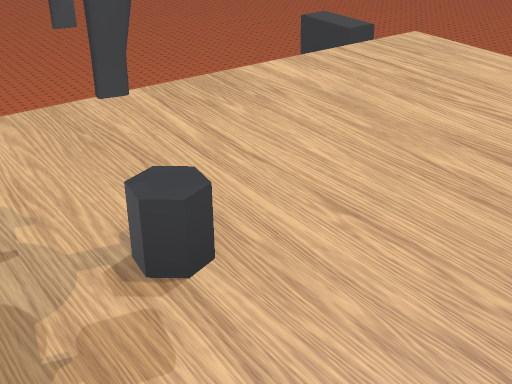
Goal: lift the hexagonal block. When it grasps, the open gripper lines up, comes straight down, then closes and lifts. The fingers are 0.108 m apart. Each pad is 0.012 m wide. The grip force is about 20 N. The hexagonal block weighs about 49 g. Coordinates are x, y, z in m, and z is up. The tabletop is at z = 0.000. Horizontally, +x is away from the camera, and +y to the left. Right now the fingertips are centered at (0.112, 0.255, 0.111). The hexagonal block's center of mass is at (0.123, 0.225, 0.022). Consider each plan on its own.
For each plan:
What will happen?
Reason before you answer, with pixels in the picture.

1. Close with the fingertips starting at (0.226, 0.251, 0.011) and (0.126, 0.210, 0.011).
Open fingertips: (150, 158) and (203, 236)
Their height above the table: 0.011 m
Way in: a finger hits the hexagonal block at (191, 182).
Answer: A finger hits the hexagonal block on the way in.

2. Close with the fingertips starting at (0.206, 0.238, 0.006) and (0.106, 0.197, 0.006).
Open fingertips: (167, 178) and (227, 264)
Their height above the table: 0.006 m
Way in: clear.
The fingers overlap it by 0.038 m from their tips.
They only catch its edge, so the first finger pushes it aside.
Answer: A finger catches its edge, and pushes it aside.
